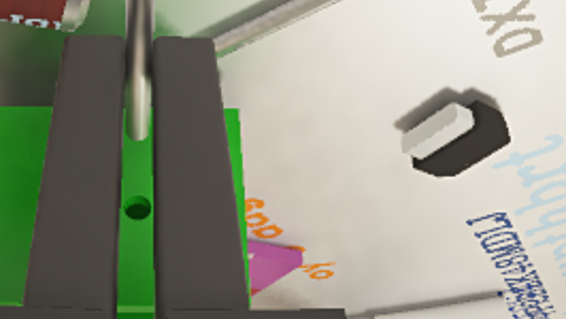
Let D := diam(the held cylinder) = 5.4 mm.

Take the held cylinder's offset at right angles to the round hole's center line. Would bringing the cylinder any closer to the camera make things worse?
No
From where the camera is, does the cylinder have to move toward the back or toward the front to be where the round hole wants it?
front
